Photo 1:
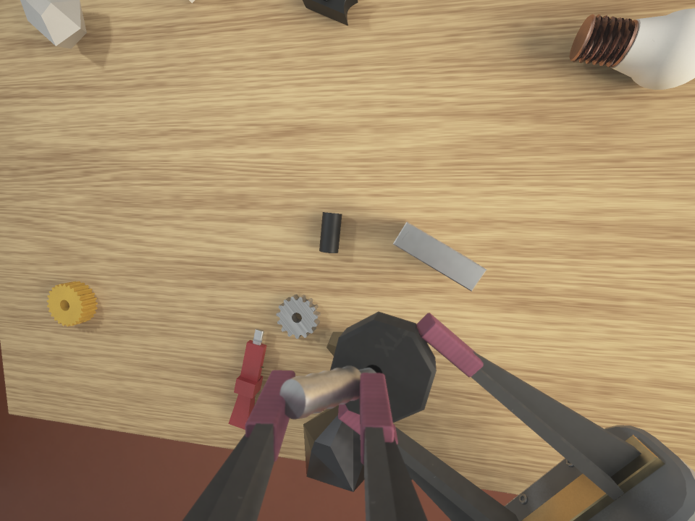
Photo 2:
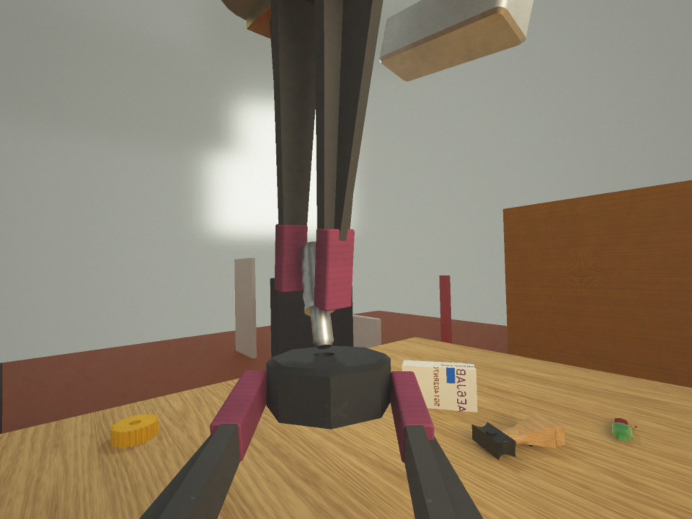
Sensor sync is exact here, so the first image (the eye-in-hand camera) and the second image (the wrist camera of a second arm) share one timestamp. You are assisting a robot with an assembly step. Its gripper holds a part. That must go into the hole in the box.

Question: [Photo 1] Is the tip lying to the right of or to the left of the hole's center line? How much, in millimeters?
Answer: 0.0 mm
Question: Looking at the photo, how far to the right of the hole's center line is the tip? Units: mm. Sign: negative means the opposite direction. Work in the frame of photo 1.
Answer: 0.0
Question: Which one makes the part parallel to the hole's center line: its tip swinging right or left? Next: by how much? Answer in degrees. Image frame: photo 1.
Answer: left, 27°
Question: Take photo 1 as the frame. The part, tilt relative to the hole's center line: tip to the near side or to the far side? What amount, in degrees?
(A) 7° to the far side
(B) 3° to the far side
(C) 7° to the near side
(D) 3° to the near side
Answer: B
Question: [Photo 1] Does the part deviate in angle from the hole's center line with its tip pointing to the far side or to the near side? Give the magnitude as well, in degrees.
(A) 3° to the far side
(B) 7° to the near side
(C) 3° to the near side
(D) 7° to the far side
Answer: A
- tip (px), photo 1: (372, 376)
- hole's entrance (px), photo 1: (373, 374)
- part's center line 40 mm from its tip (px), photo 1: (302, 396)
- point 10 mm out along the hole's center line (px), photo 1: (369, 384)
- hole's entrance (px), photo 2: (324, 354)
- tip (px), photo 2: (324, 346)
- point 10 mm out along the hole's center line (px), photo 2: (323, 327)
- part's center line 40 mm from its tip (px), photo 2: (313, 256)
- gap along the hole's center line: 2.8 mm
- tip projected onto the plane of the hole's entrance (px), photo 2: (324, 354)
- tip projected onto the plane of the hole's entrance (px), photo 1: (373, 374)
